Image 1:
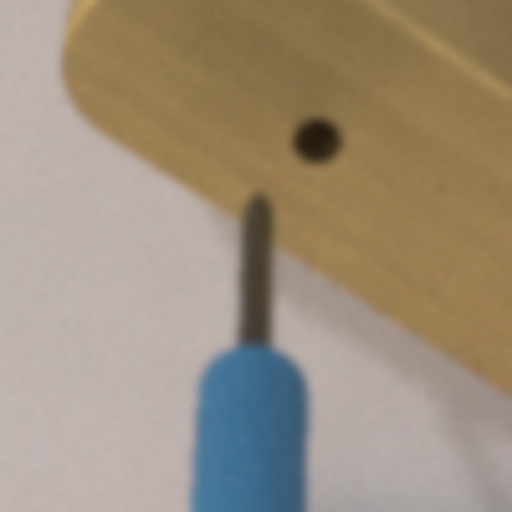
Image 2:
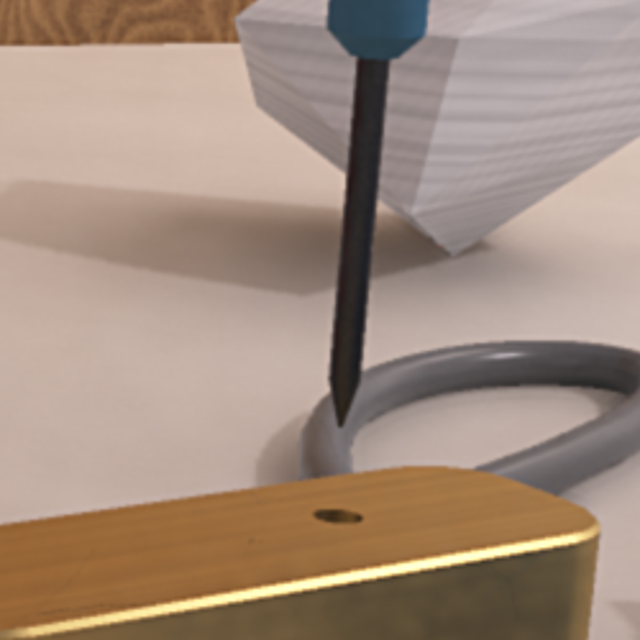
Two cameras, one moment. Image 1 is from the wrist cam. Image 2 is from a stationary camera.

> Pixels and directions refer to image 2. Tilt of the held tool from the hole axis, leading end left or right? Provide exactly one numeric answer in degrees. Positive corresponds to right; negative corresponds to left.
0
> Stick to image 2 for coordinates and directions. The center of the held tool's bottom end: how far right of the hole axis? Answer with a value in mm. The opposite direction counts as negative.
0
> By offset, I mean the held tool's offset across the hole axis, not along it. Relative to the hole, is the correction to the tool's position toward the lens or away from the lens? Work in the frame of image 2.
Toward the lens
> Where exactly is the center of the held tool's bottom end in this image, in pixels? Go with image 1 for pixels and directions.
(259, 192)
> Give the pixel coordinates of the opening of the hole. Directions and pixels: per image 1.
(317, 141)
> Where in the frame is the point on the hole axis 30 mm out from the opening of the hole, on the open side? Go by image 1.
(317, 319)
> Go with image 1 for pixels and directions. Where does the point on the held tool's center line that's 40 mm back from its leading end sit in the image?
(250, 451)
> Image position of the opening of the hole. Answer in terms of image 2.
(338, 516)
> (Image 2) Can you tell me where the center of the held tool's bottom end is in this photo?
(340, 427)
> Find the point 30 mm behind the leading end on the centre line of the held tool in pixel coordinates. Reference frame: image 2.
(373, 57)
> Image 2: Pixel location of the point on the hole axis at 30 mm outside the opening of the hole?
(371, 144)
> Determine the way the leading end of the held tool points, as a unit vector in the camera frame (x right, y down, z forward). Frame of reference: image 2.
[-0.05, 0.97, 0.25]
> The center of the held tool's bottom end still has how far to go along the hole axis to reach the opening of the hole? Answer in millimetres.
6 mm
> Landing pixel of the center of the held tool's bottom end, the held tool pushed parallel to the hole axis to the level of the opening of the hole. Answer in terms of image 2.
(333, 499)
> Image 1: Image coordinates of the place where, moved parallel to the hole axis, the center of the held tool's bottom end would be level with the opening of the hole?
(260, 158)
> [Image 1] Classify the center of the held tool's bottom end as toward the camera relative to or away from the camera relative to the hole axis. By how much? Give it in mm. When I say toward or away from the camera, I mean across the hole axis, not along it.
Away, 2 mm
